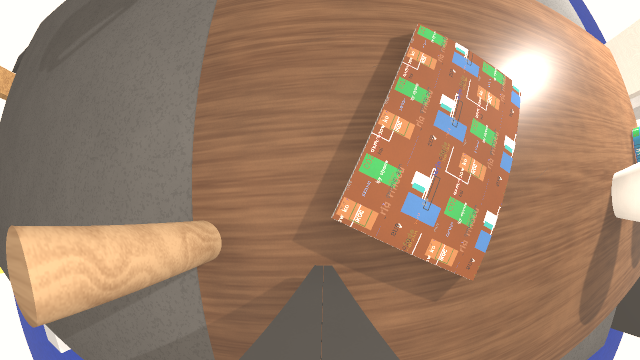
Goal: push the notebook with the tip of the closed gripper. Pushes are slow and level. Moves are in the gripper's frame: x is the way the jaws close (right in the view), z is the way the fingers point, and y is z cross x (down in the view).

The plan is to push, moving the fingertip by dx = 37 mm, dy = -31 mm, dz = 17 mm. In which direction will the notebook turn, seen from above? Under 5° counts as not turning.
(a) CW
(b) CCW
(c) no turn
c

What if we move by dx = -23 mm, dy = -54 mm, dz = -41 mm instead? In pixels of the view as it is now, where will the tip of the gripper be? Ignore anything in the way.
[236, 227]
